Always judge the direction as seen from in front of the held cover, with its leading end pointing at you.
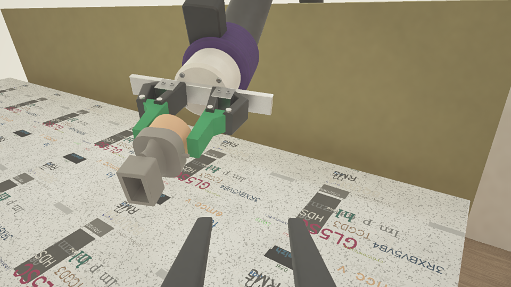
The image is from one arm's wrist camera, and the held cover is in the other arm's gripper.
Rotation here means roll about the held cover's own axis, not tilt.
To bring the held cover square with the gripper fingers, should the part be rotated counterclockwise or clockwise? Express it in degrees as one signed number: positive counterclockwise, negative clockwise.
-4
